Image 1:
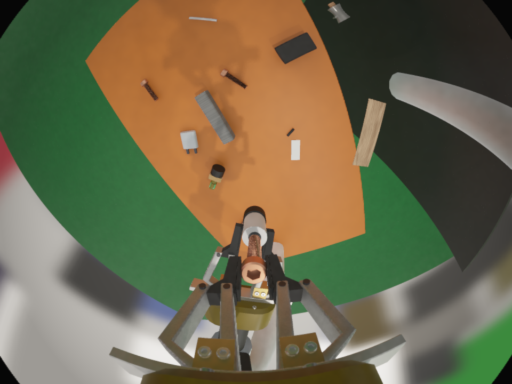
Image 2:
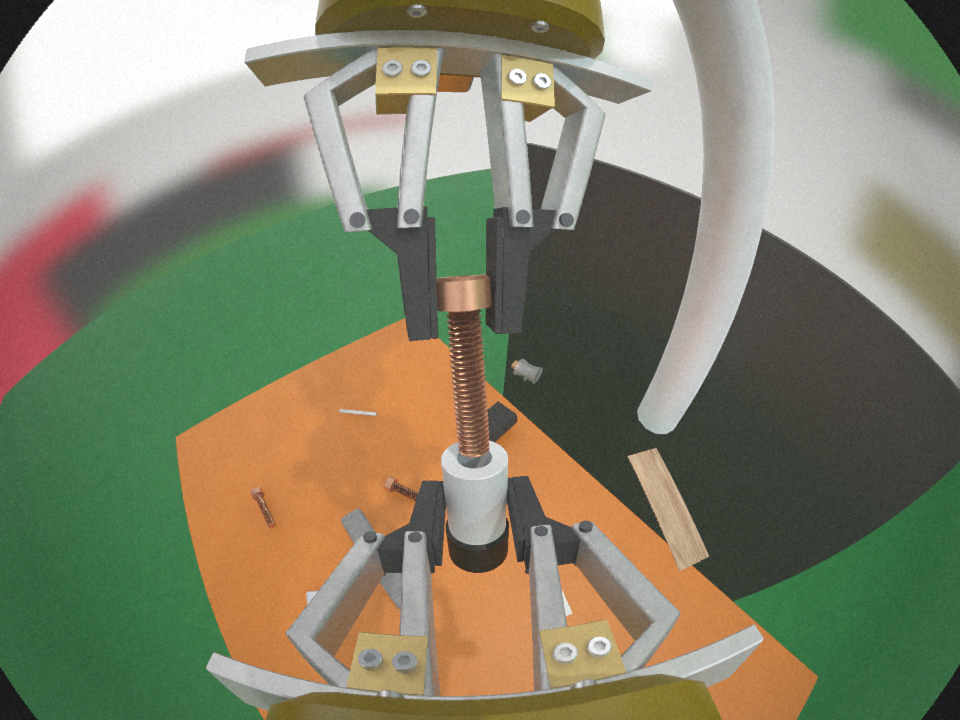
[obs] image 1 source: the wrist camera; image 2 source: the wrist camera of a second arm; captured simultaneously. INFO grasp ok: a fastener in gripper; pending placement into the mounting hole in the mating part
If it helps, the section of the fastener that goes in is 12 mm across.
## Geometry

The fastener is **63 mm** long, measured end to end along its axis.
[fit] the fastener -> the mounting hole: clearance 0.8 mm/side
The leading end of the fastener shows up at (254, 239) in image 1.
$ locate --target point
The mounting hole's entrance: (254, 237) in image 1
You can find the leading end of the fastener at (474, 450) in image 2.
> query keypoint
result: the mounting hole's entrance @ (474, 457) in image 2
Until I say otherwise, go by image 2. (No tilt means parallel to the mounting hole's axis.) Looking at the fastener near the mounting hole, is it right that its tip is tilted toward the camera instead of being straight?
Yes
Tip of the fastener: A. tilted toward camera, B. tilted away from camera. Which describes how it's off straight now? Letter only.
A
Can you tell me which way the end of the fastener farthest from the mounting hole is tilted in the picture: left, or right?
Left
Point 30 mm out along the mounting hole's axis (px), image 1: (254, 254)
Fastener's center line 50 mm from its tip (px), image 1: (254, 264)
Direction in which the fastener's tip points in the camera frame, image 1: [0.01, -0.17, 0.99]
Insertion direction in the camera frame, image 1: [-0.01, -0.29, 0.96]
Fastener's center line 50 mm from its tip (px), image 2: (463, 315)
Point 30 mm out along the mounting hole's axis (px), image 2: (471, 386)
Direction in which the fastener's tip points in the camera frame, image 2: [0.06, 0.96, 0.29]
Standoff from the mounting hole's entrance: 3.6 mm
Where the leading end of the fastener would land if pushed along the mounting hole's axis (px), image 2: (474, 457)
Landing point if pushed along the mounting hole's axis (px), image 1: (254, 237)
